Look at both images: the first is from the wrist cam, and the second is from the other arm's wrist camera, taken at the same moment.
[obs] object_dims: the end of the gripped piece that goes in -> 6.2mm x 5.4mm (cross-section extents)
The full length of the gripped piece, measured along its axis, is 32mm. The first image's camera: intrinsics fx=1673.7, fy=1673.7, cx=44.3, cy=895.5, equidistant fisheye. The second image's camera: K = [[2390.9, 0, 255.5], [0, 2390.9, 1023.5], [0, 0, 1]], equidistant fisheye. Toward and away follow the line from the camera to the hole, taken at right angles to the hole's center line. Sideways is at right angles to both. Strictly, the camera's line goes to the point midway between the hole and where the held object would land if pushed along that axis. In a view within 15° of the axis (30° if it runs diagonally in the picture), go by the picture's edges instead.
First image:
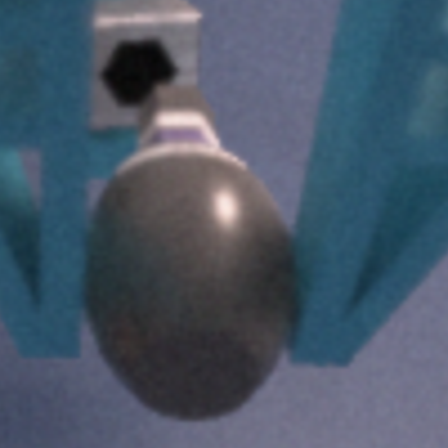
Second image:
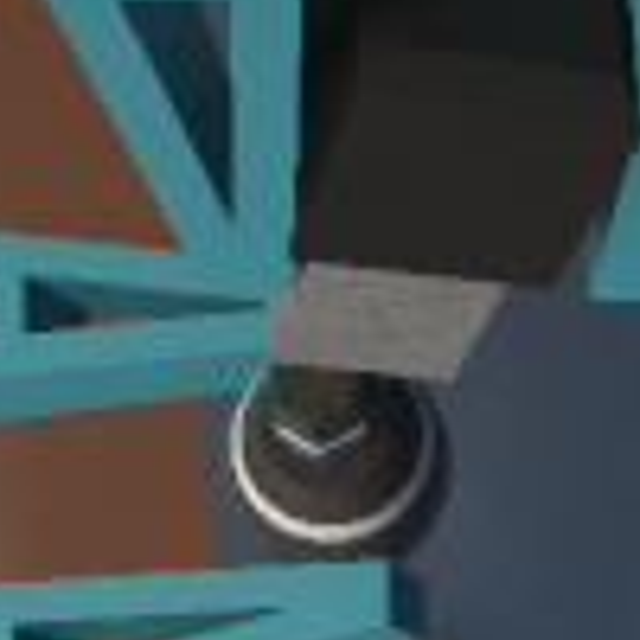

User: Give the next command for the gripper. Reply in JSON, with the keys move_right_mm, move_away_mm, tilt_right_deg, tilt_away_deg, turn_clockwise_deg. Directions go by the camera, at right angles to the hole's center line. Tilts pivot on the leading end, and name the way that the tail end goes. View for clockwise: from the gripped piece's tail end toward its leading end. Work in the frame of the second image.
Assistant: {"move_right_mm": 0.0, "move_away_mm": 0.0, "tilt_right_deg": -11, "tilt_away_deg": -19, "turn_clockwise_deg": 2}
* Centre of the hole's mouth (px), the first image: (139, 73)
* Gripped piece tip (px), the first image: (175, 108)
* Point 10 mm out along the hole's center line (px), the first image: (171, 105)
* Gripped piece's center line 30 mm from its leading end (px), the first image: (193, 352)
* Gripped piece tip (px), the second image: (313, 379)
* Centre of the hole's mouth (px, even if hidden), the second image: (356, 286)
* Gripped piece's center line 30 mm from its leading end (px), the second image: (348, 491)
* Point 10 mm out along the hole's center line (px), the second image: (317, 370)
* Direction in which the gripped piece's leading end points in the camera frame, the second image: [-0.11, 0.00, -0.99]
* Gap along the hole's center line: 11 mm
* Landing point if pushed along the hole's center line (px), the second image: (356, 285)
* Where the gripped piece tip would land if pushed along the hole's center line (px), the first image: (139, 73)
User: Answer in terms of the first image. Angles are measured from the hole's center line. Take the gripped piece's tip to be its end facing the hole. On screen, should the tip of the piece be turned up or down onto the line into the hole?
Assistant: down
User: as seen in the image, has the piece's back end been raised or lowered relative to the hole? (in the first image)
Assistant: it's been lowered.
